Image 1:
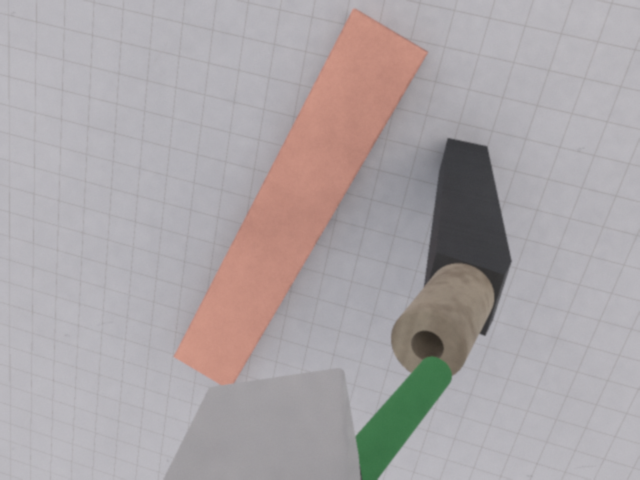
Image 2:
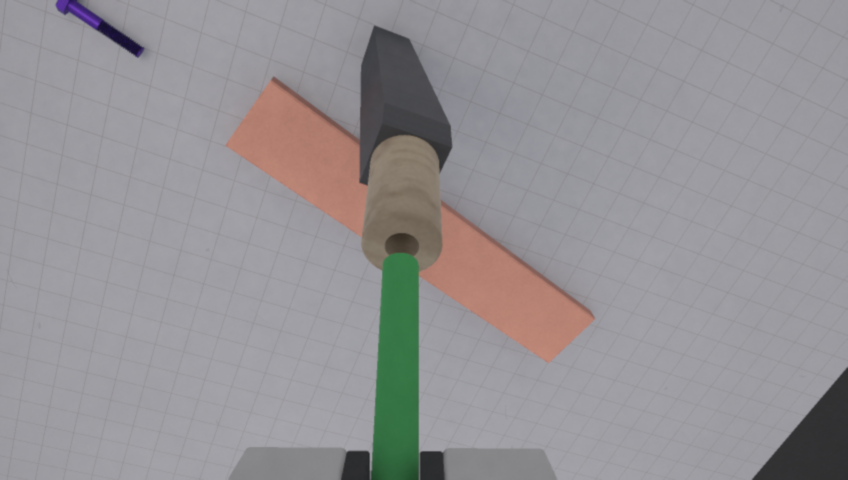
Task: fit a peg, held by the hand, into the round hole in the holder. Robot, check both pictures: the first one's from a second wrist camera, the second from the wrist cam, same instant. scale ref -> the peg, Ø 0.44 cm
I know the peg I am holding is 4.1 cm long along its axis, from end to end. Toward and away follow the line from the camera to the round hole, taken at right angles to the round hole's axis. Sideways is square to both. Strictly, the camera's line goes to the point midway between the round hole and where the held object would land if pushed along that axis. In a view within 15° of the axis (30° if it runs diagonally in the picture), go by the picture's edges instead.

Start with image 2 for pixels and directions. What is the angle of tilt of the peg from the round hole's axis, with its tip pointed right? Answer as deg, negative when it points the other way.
-0.4
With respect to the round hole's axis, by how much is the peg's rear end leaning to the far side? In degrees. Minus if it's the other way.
6.4
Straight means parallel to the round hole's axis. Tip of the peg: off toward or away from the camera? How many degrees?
Toward, 6.4°
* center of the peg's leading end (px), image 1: (435, 372)
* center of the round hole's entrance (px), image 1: (427, 346)
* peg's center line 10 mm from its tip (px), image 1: (402, 412)
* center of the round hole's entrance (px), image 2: (401, 246)
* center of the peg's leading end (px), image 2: (400, 265)
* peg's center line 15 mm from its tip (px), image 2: (397, 371)
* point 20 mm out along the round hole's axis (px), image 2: (397, 363)
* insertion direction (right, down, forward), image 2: [0.00, -0.63, 0.78]
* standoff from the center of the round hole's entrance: 7 mm
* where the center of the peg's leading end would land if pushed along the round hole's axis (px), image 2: (402, 227)
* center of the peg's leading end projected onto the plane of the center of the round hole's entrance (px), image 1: (449, 347)
